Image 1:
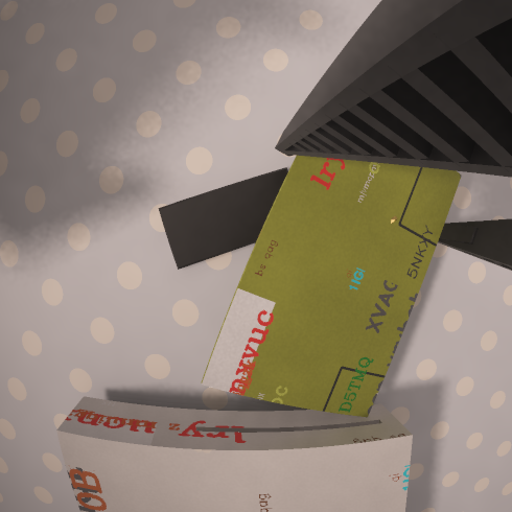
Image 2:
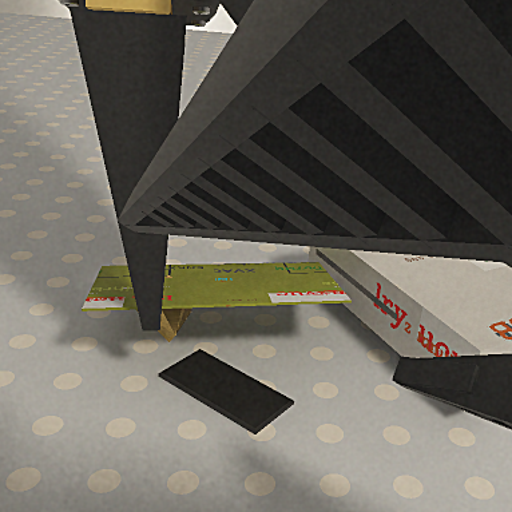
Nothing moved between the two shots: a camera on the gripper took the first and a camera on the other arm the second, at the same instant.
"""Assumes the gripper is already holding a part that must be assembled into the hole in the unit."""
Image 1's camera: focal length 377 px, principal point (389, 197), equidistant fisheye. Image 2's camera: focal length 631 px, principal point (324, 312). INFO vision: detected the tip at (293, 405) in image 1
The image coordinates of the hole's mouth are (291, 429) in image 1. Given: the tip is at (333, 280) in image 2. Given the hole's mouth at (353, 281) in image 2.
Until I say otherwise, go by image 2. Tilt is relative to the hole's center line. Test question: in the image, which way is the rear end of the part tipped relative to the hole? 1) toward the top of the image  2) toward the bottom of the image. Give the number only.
1

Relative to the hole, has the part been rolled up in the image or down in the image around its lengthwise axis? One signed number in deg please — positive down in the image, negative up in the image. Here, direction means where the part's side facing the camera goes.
-14.2

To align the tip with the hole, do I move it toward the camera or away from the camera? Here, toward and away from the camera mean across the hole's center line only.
away

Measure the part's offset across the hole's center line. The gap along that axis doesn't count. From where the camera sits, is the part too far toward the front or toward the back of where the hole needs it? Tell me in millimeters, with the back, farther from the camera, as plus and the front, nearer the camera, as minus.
-1.5 mm

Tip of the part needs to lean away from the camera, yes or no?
Yes

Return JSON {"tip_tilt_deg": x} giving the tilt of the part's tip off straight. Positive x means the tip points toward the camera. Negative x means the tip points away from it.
{"tip_tilt_deg": 17.3}

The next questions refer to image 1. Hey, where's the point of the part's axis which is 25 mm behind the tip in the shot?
(325, 327)

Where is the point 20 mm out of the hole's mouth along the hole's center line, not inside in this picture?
(291, 368)

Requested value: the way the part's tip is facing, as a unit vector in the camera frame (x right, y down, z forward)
[-0.37, 0.90, -0.25]

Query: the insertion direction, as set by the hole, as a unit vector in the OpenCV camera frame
[-0.06, 0.99, -0.11]

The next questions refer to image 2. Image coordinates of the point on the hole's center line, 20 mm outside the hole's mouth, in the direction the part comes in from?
(308, 291)

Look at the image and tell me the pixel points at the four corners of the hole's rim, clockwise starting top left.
(316, 248), (397, 314), (396, 320), (315, 253)

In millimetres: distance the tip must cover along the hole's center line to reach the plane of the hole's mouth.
9.2 mm

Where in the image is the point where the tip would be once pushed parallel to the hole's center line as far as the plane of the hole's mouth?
(354, 275)

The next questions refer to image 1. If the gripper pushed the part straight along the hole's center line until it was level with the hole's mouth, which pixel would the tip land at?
(293, 433)

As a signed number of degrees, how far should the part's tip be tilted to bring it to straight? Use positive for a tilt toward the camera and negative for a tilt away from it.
-4.0°
